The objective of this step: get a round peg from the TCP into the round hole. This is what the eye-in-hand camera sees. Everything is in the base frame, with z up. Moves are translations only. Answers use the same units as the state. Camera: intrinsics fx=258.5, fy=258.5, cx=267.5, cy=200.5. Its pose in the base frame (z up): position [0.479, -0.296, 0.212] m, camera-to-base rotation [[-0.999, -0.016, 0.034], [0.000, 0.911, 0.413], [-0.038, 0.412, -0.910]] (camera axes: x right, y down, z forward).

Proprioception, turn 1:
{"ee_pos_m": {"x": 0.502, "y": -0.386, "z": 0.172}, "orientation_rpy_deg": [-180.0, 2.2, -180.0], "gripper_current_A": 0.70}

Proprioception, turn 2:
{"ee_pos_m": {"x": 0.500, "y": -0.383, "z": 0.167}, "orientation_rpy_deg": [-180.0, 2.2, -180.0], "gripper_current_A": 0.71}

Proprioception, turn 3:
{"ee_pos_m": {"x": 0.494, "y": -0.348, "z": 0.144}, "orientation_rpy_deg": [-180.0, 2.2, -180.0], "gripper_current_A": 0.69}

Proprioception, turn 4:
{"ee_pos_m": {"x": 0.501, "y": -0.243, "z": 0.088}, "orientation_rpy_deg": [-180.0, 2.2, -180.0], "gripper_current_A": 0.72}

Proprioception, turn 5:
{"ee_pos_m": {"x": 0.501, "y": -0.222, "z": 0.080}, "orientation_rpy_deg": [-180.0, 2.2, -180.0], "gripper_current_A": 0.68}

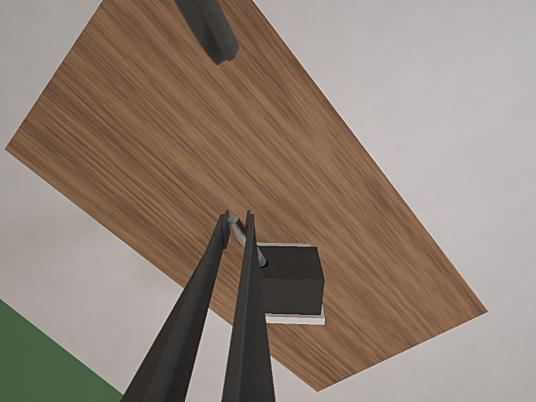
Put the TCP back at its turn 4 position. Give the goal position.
{"x": 0.501, "y": -0.243, "z": 0.088}
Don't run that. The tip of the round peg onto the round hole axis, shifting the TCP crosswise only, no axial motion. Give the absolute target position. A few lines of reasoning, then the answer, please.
Now at {"x": 0.501, "y": -0.222, "z": 0.080}
Move by {"x": 0.000, "y": 0.000, "z": -0.002}
x: 0.501 + 0.000 = 0.501
y: -0.222 + 0.000 = -0.222
z: 0.080 - 0.002 = 0.078
Answer: {"x": 0.501, "y": -0.222, "z": 0.078}
